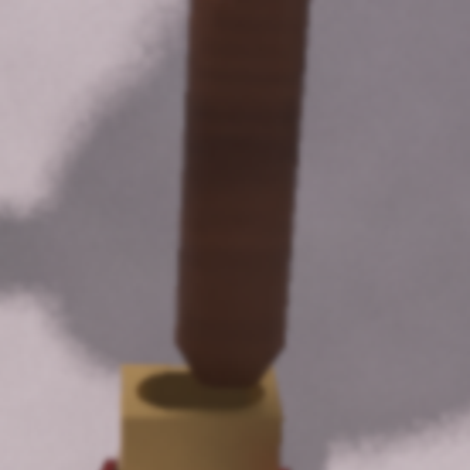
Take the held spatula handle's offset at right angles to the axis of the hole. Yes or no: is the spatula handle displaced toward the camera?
No
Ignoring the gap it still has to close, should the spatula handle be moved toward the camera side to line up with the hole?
Yes
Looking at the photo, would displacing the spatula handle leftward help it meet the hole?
Yes
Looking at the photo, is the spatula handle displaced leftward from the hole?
No
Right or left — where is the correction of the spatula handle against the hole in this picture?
Left
